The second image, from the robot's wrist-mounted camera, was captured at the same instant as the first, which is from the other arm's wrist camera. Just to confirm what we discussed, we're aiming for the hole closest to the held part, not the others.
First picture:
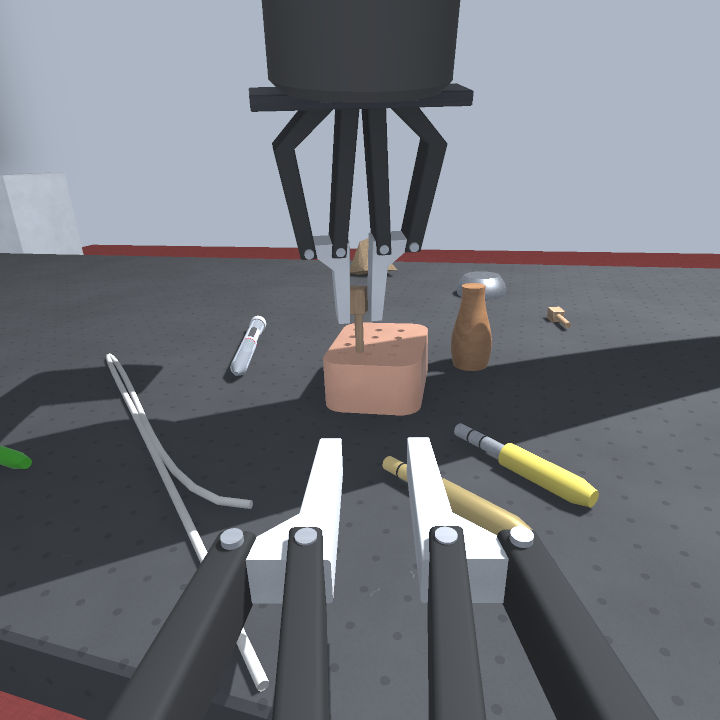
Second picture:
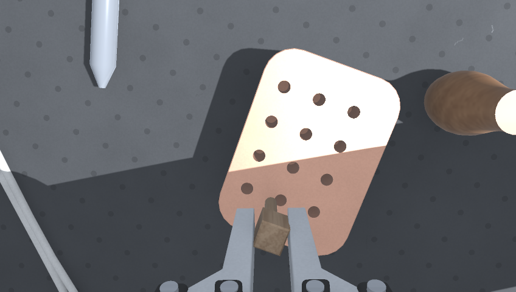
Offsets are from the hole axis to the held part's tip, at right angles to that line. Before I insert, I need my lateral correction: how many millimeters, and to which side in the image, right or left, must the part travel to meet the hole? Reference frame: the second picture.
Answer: 3.9 mm, right

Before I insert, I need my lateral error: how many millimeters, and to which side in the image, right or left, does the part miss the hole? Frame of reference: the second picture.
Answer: 3.9 mm, left
